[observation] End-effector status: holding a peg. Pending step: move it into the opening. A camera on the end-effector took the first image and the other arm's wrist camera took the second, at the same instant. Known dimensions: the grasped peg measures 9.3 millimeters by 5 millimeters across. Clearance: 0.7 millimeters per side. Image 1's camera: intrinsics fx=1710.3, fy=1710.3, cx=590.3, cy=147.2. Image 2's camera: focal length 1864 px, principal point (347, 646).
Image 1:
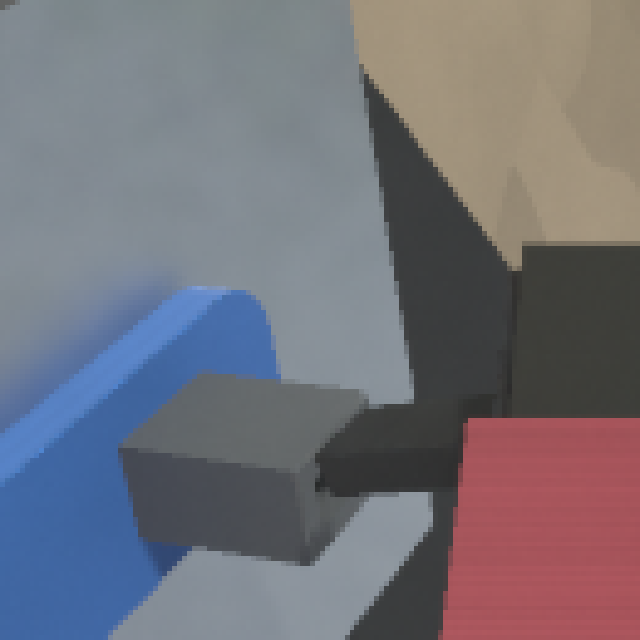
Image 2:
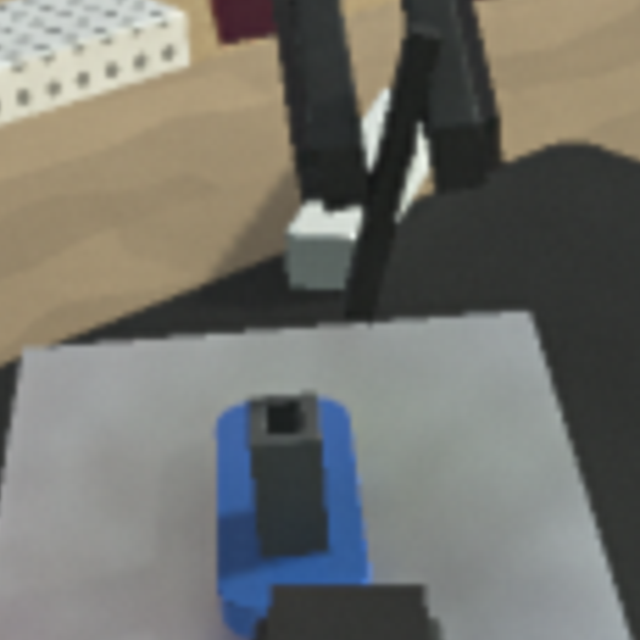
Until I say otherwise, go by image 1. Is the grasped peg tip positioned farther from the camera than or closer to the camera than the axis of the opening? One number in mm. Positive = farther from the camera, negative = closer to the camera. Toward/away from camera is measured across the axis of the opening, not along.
-19.5
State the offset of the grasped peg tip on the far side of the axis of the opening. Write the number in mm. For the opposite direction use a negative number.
-19.5
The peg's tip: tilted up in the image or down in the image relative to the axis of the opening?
down
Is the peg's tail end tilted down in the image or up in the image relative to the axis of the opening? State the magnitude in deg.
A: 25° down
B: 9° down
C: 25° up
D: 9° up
D
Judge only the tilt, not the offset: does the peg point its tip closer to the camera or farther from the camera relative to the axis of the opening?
farther
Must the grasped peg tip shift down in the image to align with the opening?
yes
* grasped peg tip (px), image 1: (351, 451)
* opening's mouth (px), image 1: (342, 477)
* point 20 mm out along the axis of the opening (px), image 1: (507, 500)
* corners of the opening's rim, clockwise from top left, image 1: (361, 427), (369, 474), (323, 528), (313, 479)
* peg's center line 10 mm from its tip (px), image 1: (429, 444)
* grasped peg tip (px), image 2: (356, 313)
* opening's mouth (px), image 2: (283, 417)
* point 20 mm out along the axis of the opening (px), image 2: (274, 309)
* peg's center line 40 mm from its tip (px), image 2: (412, 79)
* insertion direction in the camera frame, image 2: [0.05, 0.80, 0.60]
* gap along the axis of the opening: 11.3 mm
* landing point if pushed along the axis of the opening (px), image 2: (359, 371)
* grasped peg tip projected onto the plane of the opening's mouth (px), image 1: (252, 437)
